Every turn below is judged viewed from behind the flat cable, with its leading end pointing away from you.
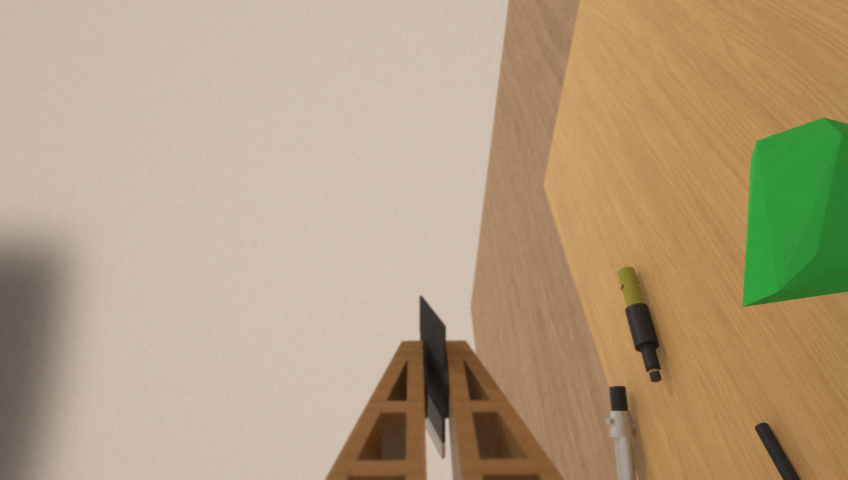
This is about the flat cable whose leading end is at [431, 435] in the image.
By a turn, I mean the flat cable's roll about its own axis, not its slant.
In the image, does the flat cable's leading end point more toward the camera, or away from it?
Away
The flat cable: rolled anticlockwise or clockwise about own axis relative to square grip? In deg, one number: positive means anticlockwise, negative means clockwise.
16.0
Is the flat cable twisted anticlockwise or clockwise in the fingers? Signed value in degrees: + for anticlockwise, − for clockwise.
16.0
